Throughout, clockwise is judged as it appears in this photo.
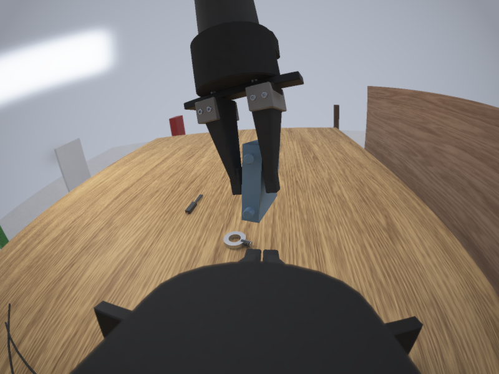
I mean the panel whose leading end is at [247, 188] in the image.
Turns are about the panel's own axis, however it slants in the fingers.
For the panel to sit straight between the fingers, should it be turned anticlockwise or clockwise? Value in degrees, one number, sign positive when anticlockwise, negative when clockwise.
12
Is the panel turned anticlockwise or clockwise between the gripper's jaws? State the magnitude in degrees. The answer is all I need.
clockwise, 12°
